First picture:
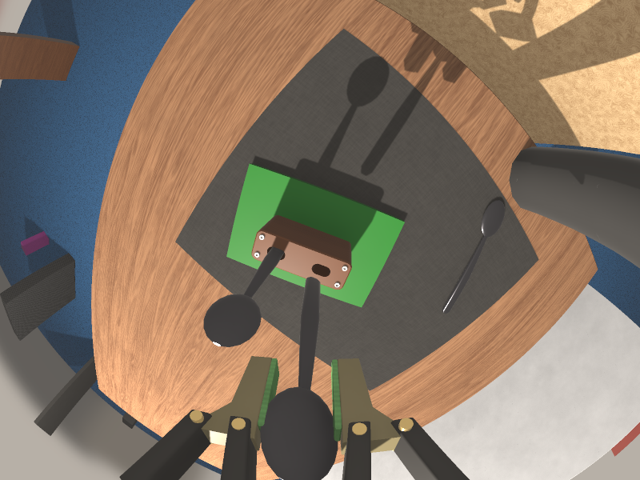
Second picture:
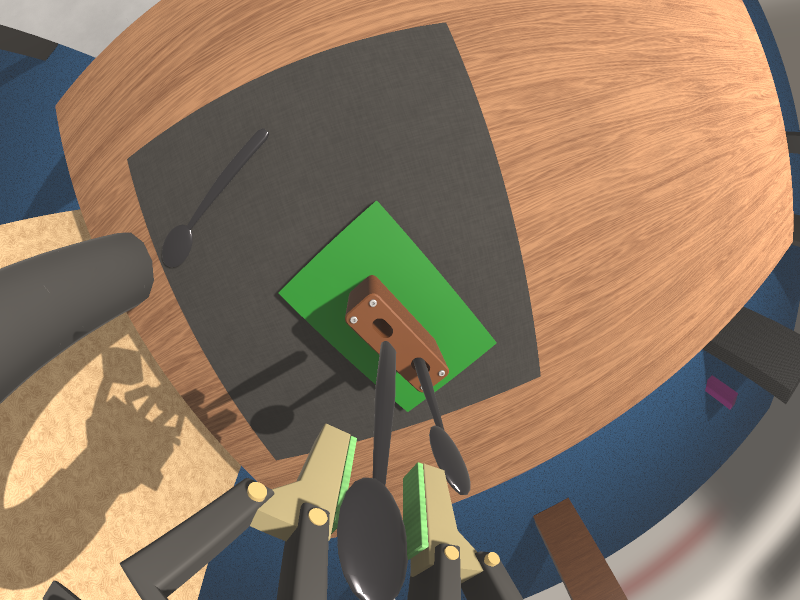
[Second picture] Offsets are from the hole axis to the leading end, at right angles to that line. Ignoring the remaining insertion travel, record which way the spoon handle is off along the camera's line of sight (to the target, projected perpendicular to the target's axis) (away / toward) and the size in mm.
Away, 3.5 mm
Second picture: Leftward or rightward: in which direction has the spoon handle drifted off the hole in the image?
Rightward
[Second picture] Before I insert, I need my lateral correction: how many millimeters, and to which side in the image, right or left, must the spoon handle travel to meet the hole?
2.2 mm, left
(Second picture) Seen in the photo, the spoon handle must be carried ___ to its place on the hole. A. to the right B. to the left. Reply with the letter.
B
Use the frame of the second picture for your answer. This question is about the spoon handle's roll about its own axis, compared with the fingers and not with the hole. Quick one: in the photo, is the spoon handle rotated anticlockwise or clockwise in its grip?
It's rotated clockwise in its grip.
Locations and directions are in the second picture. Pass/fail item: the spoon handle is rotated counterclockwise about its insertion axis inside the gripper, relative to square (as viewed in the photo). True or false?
False
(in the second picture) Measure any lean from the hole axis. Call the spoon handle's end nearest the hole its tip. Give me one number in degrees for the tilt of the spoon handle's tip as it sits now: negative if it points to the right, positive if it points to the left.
-6°
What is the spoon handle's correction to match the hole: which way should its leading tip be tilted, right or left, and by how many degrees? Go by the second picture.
Left, 6 degrees
